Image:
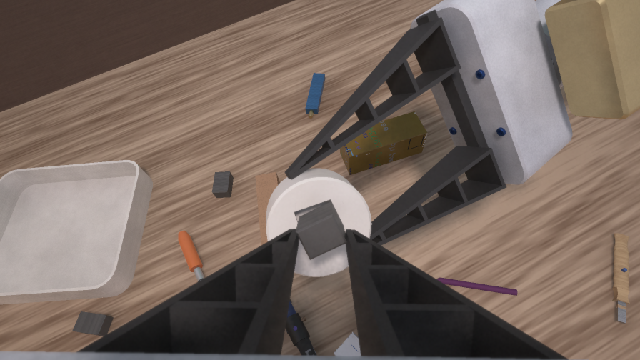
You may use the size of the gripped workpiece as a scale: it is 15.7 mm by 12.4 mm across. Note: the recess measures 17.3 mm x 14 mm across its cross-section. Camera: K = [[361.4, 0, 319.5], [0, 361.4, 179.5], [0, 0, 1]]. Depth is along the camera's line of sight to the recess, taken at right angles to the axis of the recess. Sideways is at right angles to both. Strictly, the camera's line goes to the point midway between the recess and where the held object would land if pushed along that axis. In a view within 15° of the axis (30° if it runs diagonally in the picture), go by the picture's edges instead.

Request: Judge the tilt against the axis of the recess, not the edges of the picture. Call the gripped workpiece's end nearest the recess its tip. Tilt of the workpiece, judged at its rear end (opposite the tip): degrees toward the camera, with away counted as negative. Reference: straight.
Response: 8°

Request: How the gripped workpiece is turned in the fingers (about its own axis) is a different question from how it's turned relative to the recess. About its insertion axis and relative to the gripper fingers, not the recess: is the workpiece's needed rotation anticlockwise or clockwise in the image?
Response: clockwise

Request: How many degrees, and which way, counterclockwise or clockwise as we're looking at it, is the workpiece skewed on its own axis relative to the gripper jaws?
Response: 27 degrees counterclockwise

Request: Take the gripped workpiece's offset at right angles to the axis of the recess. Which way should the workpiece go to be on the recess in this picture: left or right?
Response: left

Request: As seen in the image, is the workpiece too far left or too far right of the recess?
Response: Too far right

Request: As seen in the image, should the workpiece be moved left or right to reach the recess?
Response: Left

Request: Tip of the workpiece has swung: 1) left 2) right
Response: 2

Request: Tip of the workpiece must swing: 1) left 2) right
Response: 1

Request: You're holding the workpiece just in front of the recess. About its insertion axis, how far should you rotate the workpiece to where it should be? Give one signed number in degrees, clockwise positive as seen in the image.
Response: +8°

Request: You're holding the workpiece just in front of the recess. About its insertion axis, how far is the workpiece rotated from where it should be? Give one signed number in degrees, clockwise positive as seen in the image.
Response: -8°

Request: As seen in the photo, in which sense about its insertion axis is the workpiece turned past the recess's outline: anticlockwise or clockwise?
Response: anticlockwise
